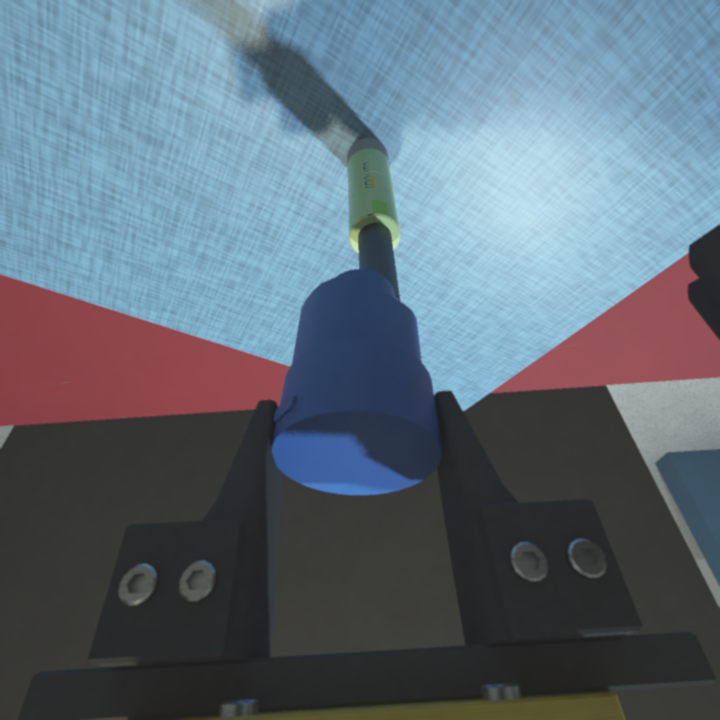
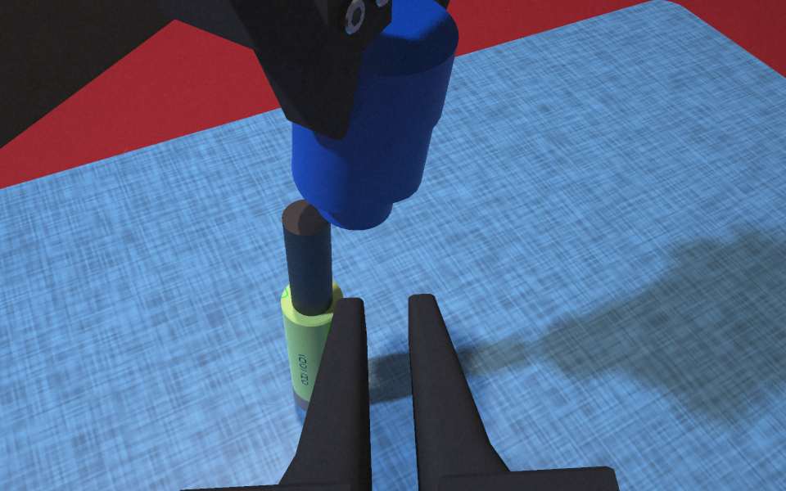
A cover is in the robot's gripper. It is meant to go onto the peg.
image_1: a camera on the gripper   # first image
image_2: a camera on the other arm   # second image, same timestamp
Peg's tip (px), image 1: [381, 309]
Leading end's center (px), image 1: [360, 297]
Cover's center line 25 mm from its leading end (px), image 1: [358, 362]
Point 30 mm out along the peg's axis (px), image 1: [388, 386]
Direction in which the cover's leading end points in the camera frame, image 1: [0.01, -0.74, 0.67]
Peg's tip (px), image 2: [306, 217]
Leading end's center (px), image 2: [354, 202]
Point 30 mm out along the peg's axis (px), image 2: [299, 129]
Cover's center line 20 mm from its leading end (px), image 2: [360, 143]
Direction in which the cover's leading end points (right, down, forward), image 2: [-0.12, 0.64, 0.76]
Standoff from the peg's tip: 6.0 mm
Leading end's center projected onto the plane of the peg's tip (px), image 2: [354, 217]
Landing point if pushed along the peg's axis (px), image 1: [359, 283]
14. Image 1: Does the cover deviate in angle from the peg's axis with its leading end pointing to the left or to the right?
Right
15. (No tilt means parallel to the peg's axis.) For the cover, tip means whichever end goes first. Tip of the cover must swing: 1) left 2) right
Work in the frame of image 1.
1
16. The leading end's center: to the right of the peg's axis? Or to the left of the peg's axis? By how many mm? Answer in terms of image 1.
6.0 mm left
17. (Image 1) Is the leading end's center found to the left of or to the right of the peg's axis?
Left
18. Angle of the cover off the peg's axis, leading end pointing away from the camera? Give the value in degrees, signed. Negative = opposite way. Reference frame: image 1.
3
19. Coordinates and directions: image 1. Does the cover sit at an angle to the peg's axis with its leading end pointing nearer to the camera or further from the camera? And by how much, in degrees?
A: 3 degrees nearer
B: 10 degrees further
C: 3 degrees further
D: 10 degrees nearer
C
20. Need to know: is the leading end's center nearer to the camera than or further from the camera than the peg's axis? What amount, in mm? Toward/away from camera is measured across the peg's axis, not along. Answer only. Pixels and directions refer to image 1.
11.0 mm nearer
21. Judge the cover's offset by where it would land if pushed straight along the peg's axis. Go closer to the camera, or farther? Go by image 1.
Farther.
